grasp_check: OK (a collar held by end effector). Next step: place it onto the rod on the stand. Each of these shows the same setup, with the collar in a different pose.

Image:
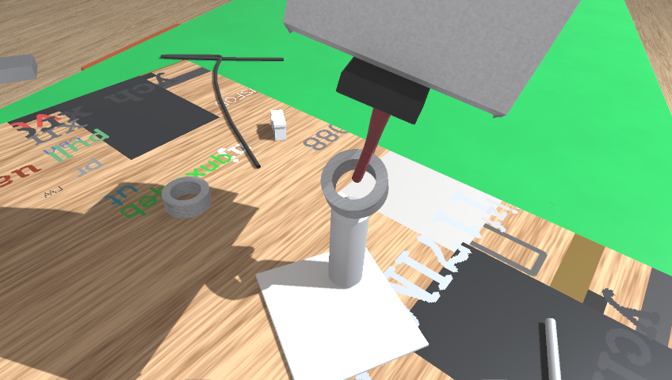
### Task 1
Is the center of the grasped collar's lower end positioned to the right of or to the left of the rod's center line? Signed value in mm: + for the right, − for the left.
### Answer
2

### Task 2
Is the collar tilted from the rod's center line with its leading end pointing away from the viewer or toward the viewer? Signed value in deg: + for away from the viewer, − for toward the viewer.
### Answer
28.6

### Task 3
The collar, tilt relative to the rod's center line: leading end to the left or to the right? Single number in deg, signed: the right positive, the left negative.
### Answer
7.4

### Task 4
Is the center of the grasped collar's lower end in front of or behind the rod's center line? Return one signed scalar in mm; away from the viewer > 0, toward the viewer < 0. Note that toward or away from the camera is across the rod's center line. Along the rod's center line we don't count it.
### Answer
0
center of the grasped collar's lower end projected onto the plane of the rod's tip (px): (354,207)
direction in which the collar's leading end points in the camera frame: [0.14, 0.38, 0.92]

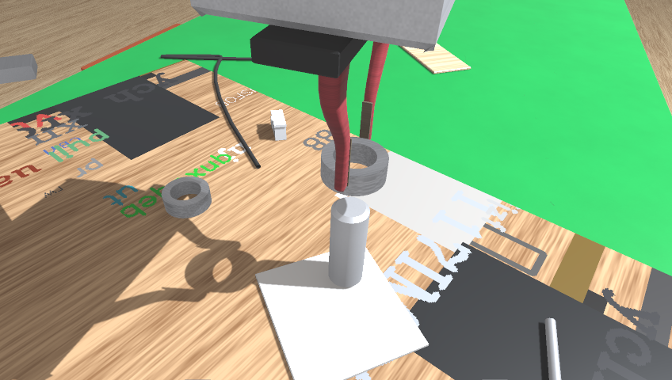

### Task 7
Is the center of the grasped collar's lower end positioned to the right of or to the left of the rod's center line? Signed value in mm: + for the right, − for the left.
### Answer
0

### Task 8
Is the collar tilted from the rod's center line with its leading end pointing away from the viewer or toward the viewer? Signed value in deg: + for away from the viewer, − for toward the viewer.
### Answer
0.0

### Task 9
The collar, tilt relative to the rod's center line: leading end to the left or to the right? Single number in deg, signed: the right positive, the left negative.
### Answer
0.0

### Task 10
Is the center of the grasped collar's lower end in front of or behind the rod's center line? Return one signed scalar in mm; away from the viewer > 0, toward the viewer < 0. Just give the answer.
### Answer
0
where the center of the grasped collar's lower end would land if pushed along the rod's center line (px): (350,206)
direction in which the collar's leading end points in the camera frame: [-0.04, 0.77, 0.64]

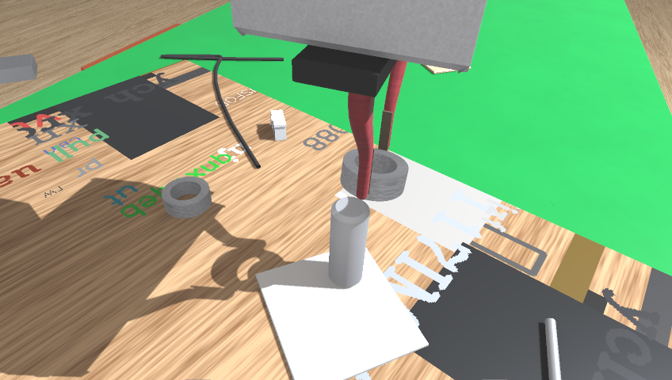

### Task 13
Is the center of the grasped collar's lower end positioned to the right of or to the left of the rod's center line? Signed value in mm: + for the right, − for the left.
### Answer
8

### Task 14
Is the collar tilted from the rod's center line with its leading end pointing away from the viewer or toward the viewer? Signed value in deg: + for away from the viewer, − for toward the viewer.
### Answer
-8.0

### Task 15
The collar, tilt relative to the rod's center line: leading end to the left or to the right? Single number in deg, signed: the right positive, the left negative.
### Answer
-3.2

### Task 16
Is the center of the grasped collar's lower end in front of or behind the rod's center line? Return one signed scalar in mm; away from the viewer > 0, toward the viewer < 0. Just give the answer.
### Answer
2
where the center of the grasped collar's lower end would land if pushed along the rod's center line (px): (369,205)
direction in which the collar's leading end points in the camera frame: [-0.11, 0.84, 0.53]

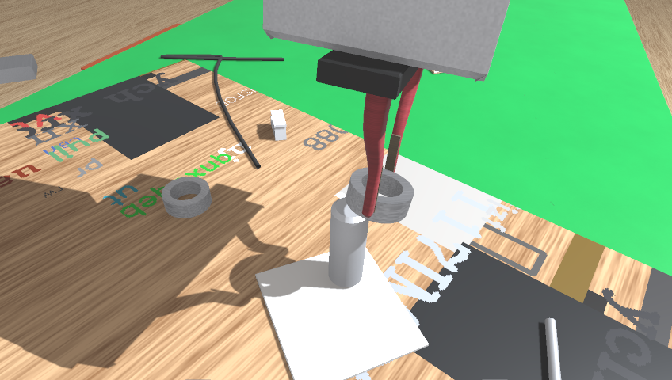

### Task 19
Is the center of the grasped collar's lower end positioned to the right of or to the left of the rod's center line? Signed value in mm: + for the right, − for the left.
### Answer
11

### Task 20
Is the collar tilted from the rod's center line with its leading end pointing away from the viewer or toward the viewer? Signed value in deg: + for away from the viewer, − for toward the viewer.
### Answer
-7.2

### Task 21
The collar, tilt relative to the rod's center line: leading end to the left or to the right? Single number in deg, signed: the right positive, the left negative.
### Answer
-7.8

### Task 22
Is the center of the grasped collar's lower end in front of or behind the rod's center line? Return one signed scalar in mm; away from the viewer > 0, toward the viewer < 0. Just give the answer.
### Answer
-2
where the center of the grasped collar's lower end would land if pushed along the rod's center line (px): (375,211)
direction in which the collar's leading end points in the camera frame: [-0.19, 0.82, 0.54]

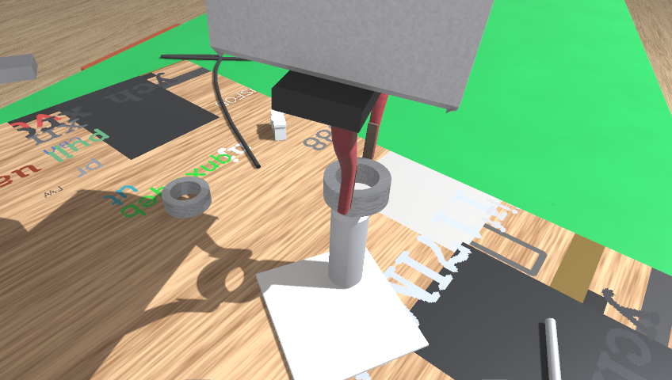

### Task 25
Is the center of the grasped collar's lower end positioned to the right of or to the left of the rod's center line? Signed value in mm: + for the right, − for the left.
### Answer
2

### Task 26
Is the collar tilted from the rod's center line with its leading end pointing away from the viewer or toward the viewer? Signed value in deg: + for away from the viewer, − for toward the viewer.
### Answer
-1.4

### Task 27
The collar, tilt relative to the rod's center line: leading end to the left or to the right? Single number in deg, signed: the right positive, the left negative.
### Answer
1.0

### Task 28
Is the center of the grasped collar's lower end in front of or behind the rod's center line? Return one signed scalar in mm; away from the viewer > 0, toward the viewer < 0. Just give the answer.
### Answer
-5
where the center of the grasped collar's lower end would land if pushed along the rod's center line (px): (354,214)
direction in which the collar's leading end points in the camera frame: [-0.02, 0.79, 0.62]

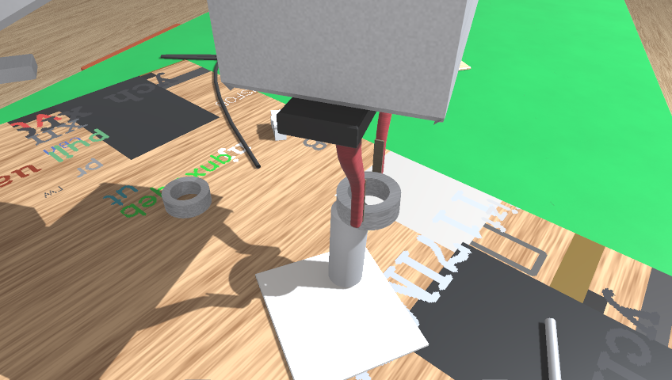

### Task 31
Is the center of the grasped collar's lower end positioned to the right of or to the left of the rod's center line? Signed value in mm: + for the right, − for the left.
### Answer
8

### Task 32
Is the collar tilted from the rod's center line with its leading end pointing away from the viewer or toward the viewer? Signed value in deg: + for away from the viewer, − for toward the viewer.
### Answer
0.5

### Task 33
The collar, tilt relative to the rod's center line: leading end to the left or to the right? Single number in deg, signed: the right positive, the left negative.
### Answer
3.7

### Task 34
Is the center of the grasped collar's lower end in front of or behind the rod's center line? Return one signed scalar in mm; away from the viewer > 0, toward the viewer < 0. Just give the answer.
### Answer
-1
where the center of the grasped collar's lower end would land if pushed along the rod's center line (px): (367,210)
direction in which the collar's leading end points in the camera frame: [0.03, 0.77, 0.64]

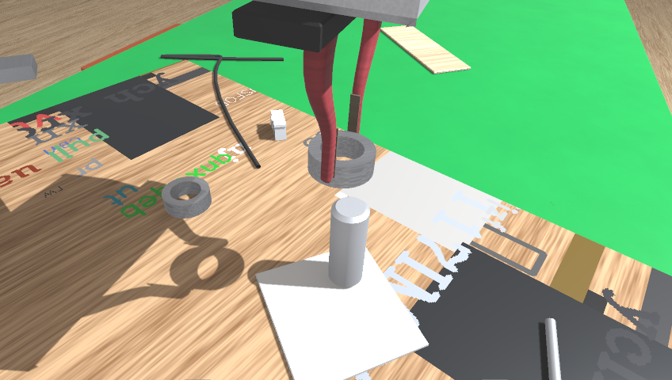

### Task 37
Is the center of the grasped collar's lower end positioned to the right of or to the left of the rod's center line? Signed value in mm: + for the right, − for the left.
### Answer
-6

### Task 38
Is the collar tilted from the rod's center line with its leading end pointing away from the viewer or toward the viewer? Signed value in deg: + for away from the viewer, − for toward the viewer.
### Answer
-1.6

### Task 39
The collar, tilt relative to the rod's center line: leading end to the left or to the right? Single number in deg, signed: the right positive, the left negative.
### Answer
-1.1

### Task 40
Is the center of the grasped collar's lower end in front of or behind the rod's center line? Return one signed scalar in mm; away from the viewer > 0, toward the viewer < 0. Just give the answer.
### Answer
1
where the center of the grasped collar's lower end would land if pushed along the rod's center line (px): (338,204)
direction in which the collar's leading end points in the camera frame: [-0.06, 0.78, 0.62]

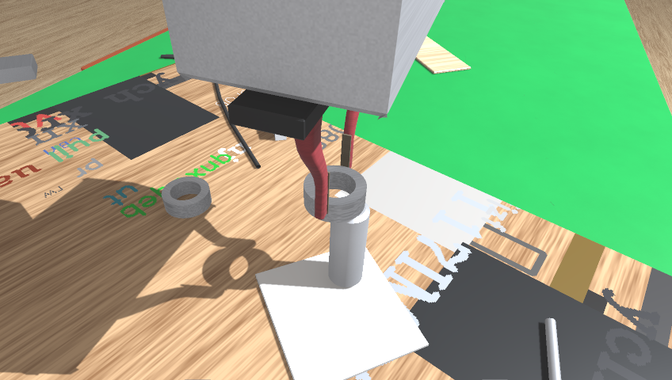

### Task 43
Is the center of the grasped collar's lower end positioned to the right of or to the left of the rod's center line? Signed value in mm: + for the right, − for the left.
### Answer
-8

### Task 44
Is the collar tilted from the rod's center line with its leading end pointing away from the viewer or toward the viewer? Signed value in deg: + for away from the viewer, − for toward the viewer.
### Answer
0.2

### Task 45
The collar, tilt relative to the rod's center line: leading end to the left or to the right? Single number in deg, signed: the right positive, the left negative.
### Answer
0.1

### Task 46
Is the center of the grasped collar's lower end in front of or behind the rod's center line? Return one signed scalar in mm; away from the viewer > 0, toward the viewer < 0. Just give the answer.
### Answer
2
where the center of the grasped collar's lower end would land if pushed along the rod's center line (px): (334,202)
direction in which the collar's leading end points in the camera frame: [-0.04, 0.77, 0.64]
